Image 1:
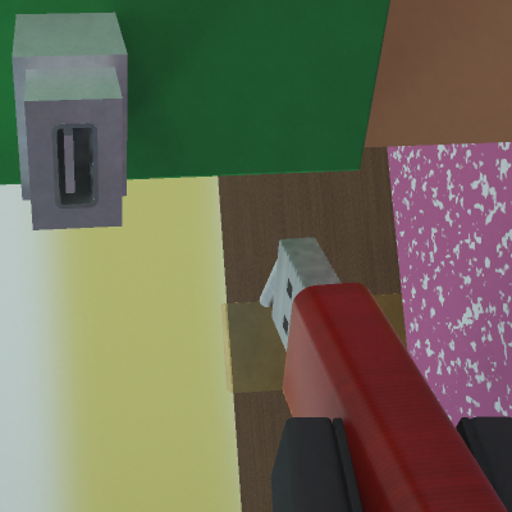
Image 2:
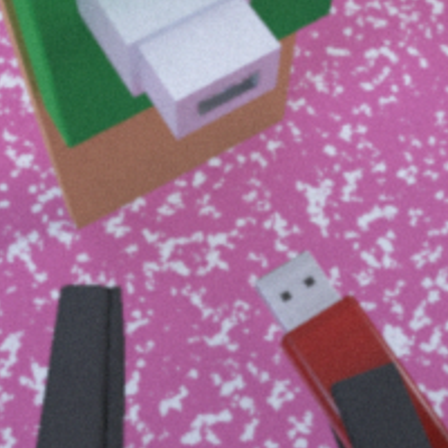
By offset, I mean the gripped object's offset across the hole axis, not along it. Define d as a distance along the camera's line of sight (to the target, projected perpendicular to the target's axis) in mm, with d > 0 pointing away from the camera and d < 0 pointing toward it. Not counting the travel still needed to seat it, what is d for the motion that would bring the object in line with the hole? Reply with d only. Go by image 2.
-23.8
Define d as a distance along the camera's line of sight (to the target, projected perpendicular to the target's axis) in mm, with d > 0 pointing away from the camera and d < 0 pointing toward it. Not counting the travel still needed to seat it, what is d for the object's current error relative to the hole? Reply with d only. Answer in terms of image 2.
23.8
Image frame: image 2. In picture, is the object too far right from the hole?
No
